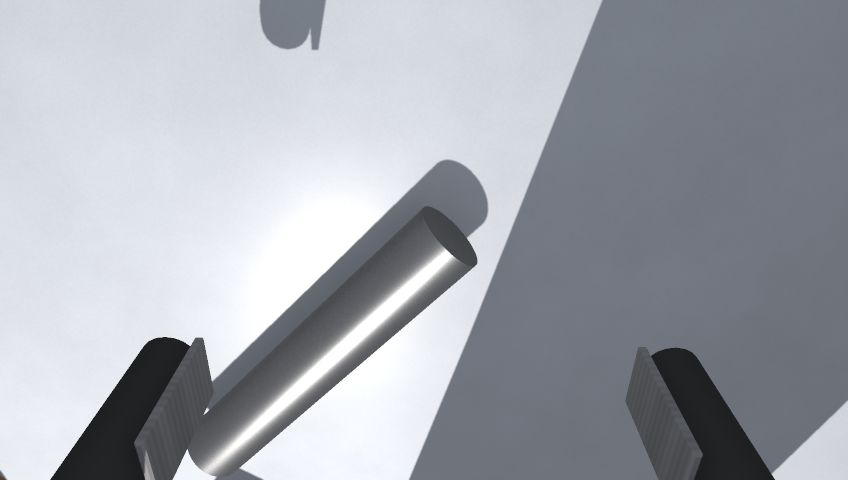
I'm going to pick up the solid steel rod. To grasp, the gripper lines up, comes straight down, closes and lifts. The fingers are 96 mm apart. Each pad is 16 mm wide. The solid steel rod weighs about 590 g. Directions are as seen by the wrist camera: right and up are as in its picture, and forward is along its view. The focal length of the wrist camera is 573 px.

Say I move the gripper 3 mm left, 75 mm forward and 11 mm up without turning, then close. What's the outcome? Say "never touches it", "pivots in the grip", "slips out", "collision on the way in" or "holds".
pivots in the grip
